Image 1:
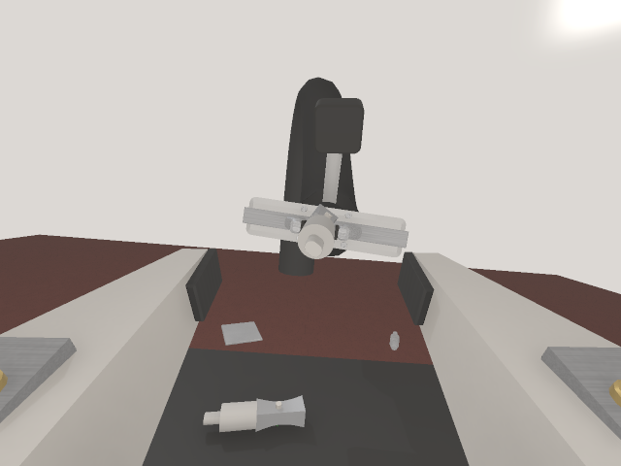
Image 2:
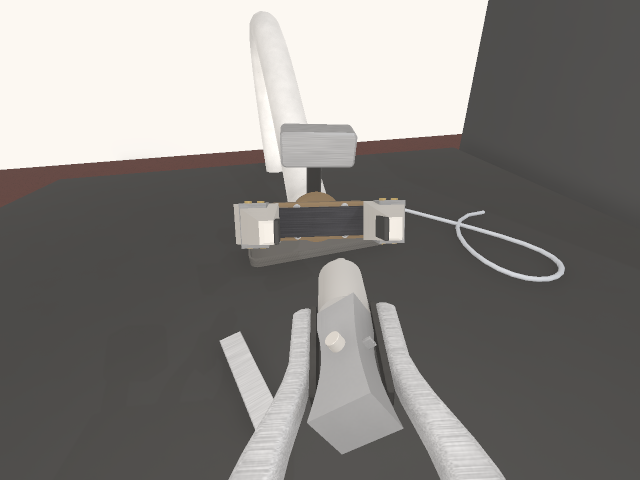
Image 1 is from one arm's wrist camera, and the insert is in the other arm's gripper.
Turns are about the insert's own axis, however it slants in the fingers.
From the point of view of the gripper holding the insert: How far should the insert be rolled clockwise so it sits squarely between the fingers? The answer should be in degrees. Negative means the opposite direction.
29
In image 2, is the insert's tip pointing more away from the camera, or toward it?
Away
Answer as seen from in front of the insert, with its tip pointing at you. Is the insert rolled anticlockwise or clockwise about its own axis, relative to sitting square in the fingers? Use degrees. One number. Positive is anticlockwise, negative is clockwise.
-29
